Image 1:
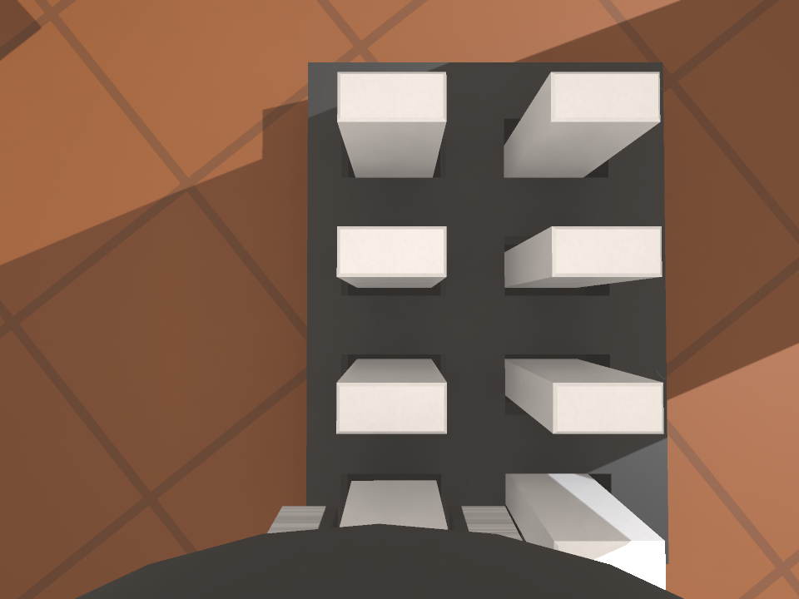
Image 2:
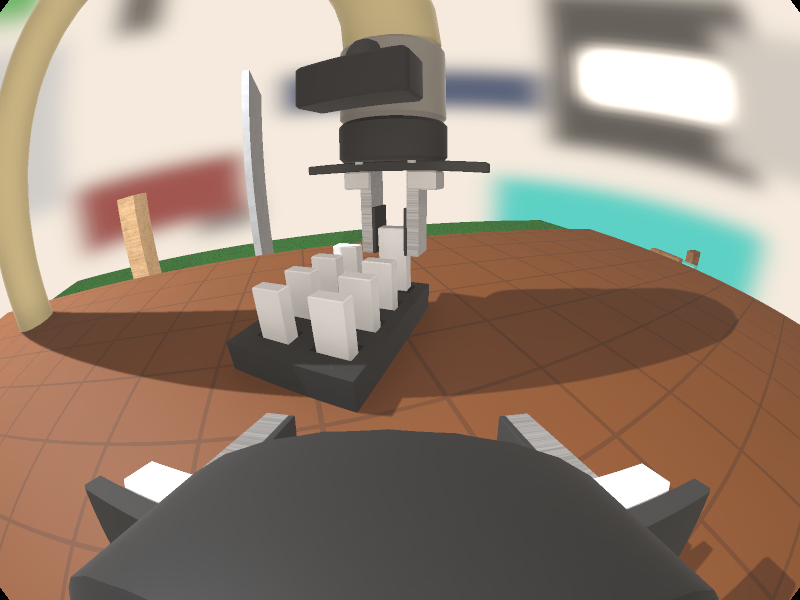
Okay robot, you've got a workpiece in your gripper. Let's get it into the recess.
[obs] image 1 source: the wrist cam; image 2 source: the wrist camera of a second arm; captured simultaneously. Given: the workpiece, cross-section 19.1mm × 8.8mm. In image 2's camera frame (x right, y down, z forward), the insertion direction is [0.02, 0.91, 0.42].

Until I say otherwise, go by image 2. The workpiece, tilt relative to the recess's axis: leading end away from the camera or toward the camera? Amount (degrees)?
0.0°
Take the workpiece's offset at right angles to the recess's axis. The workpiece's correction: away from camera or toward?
Away from the camera.
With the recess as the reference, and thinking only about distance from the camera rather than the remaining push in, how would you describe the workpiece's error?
Closer to the camera than the target
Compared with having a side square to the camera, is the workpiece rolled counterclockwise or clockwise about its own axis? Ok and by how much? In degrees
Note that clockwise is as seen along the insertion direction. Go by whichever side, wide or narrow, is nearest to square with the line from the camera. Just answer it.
clockwise, 22.1°
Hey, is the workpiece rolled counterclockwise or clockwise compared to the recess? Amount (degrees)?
0.0°
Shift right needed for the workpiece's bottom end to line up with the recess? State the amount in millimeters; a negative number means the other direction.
1
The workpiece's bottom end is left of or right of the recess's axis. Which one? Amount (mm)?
left, 1 mm
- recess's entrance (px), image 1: (393, 504)
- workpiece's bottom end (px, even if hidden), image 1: (393, 499)
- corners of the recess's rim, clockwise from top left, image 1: (340, 473), (446, 473), (446, 534), (340, 534)
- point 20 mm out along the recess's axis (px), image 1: (392, 545)
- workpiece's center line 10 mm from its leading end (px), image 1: (393, 517)
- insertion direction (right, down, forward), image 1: [0.00, 0.02, 1.00]
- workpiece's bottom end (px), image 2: (395, 287)
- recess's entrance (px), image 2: (396, 287)
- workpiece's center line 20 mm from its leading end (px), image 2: (395, 260)
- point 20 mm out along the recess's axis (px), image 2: (396, 260)
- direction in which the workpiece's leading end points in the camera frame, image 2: [0.02, 0.91, 0.42]
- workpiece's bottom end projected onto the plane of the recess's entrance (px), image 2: (395, 288)
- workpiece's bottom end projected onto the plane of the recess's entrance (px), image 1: (393, 498)
